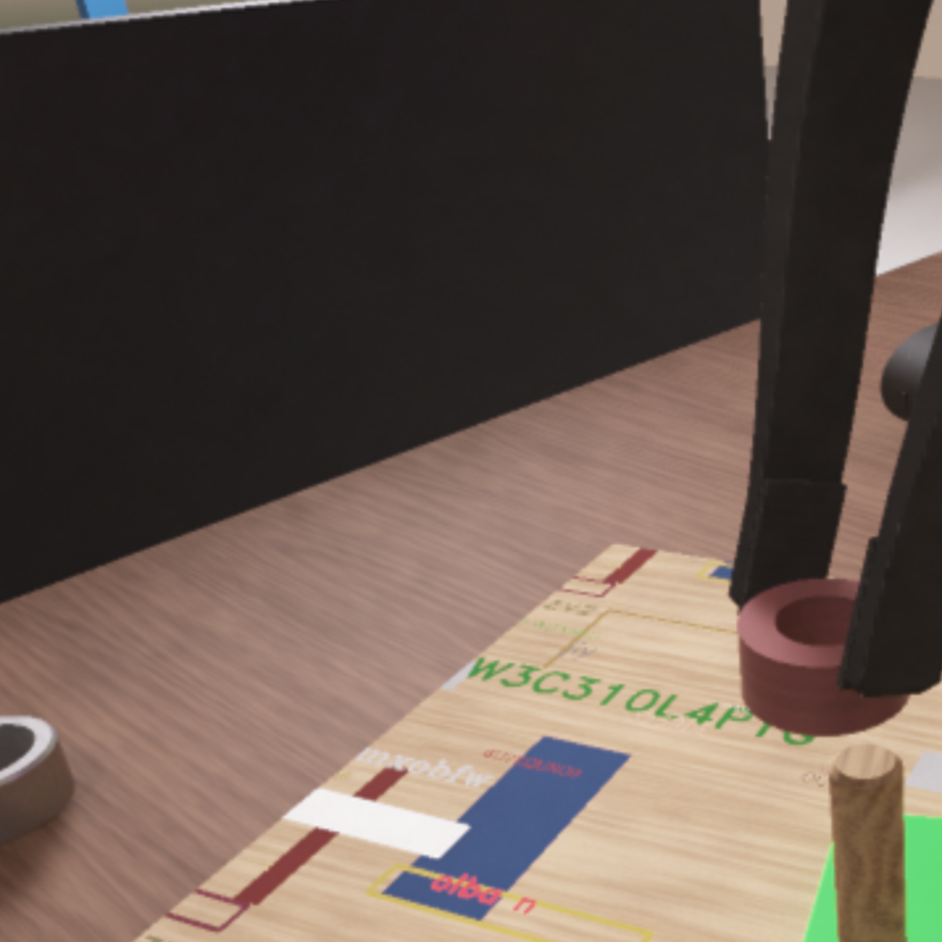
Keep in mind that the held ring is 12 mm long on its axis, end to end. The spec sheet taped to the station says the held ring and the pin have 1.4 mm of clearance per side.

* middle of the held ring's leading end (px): [826, 688]
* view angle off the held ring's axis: 57 degrees
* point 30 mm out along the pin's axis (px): [858, 589]
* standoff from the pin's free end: 13.6 mm
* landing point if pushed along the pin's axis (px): [830, 763]
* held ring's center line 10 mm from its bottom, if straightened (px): [823, 630]
